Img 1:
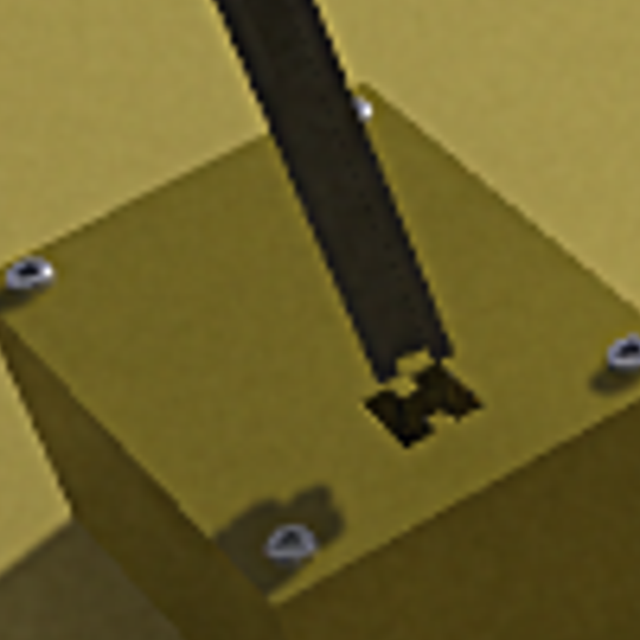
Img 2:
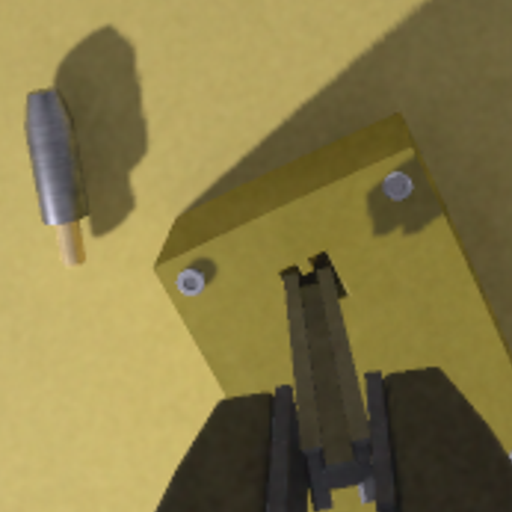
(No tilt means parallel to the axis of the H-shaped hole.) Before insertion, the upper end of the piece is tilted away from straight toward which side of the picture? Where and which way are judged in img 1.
Left
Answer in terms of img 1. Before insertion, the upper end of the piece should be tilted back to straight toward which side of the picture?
Right
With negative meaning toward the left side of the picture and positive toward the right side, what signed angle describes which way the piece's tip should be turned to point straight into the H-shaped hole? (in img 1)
-4.1°
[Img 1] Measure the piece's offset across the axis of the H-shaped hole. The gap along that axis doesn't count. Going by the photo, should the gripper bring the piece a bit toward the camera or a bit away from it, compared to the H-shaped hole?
A bit away from the camera, 1 mm.
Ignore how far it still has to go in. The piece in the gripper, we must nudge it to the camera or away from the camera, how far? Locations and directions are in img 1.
Away from the camera, 1 mm.
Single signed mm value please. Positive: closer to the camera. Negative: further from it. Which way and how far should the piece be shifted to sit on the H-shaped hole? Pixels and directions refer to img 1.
-1
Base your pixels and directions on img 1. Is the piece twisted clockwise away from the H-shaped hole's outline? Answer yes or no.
Yes
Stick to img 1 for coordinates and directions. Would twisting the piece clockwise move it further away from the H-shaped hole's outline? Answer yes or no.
Yes
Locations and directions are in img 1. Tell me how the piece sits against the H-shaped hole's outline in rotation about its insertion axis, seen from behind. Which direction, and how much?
Clockwise, 16.1 degrees
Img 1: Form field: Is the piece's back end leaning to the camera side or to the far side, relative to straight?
The back end leans 2.0° to the camera side.
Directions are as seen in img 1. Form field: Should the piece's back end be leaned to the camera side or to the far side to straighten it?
The back end should be leaned 2.0° to the far side.
